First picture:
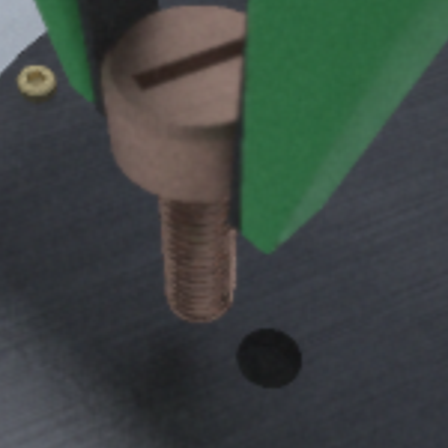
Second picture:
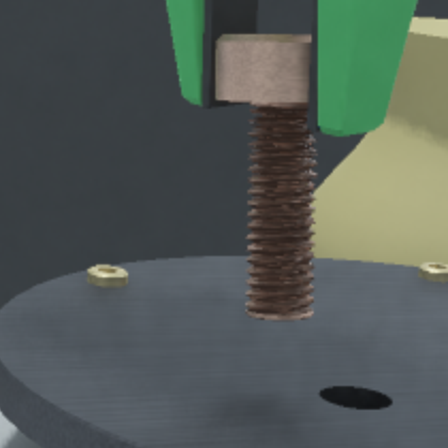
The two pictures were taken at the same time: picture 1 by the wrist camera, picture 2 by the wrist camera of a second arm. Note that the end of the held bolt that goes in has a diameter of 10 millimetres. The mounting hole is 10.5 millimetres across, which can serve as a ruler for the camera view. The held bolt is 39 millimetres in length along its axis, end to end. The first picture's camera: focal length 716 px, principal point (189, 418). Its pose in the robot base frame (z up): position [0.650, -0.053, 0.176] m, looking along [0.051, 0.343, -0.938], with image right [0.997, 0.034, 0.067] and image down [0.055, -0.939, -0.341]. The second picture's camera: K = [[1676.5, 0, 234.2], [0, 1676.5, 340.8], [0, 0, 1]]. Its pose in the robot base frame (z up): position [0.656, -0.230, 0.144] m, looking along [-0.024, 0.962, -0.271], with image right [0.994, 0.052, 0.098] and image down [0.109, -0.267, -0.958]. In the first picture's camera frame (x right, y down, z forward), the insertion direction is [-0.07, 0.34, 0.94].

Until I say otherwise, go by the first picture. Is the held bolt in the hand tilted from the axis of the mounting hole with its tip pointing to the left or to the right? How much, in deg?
6° right
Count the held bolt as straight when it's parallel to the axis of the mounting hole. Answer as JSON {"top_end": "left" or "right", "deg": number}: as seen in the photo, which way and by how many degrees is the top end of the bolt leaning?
{"top_end": "left", "deg": 6}
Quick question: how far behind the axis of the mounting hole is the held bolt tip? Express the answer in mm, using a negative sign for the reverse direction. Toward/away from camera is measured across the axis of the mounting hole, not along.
2.0
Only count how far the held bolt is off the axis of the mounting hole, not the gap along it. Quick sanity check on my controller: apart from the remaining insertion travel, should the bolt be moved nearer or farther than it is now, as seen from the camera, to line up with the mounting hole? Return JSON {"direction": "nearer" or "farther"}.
{"direction": "nearer"}
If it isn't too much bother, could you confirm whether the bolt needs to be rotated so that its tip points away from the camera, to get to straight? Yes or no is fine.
Yes
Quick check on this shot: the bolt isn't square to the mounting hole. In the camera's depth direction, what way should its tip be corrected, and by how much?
Away from the camera, 4°
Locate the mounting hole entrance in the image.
(269, 358)
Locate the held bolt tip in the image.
(199, 296)
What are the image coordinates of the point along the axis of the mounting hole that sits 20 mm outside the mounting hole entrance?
(295, 294)
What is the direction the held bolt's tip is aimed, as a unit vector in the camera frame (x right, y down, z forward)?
[0.02, 0.43, 0.90]
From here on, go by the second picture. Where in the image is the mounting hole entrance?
(355, 397)
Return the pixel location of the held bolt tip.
(279, 315)
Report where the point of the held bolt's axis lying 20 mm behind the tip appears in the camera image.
(282, 174)
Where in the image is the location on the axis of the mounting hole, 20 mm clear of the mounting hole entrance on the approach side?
(373, 259)
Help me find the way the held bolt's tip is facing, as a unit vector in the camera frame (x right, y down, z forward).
[-0.01, 0.98, 0.18]
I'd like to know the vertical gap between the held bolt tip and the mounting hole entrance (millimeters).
9.4
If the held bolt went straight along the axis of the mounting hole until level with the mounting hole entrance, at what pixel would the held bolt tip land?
(272, 378)
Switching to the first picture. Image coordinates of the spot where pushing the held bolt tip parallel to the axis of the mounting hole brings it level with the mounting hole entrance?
(195, 325)
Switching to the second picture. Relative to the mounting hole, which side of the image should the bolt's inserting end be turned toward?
Left
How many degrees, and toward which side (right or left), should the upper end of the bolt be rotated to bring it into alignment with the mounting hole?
5° to the right
